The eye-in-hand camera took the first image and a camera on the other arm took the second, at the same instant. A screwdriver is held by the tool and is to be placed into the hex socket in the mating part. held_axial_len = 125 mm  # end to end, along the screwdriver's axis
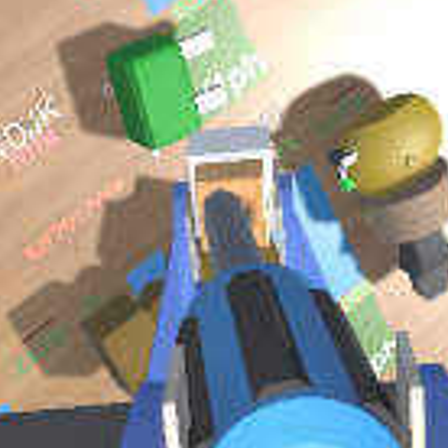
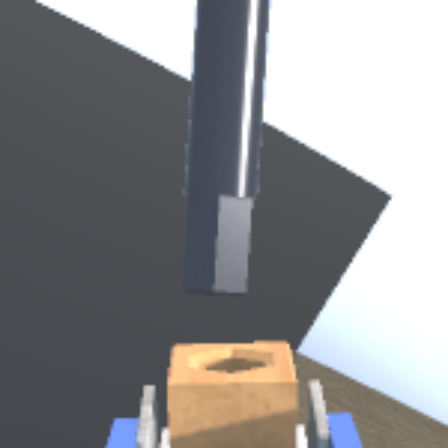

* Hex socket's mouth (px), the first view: (232, 215)
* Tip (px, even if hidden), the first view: (221, 207)
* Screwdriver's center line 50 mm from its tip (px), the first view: (243, 283)
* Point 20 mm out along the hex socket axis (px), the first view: (232, 263)
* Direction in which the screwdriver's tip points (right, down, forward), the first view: [-0.09, -0.45, 0.89]
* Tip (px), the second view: (214, 294)
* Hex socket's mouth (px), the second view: (231, 359)
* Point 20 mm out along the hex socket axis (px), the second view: (226, 160)
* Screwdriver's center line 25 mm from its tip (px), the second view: (230, 52)
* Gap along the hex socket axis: 6 mm
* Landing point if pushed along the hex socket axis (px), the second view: (215, 349)
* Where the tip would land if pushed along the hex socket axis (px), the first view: (221, 195)
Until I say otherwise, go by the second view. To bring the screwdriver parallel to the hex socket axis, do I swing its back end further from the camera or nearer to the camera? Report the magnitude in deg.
Nearer, 11 deg
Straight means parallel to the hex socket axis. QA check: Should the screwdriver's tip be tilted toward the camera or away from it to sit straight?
The tip should be tilted 11° away from the camera.
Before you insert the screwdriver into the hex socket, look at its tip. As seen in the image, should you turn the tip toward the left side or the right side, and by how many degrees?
The right side, 5 degrees
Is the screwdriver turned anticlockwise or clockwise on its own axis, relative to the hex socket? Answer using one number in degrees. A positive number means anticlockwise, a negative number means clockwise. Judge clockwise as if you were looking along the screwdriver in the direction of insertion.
-1
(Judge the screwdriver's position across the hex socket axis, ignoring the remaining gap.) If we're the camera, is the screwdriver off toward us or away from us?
away from us
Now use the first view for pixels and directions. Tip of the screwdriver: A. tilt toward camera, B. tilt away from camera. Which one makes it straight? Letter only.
A
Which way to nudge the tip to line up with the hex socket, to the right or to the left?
Right
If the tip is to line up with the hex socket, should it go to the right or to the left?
Right
